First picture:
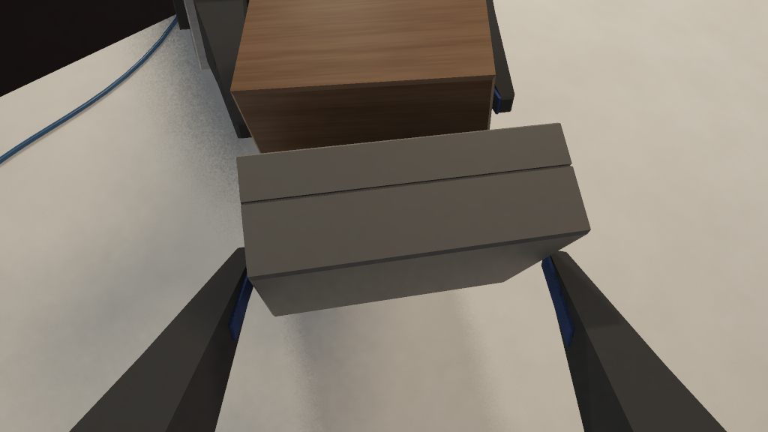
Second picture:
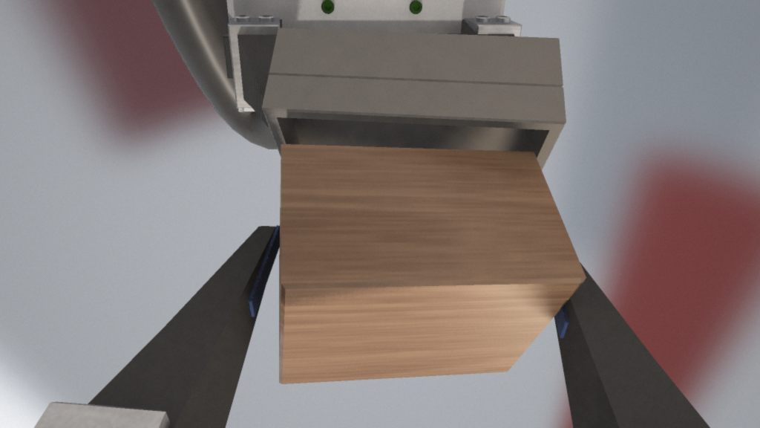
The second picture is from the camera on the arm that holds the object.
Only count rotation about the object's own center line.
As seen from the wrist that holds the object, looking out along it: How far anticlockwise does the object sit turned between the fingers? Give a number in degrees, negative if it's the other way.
-10
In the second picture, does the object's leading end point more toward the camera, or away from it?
Away
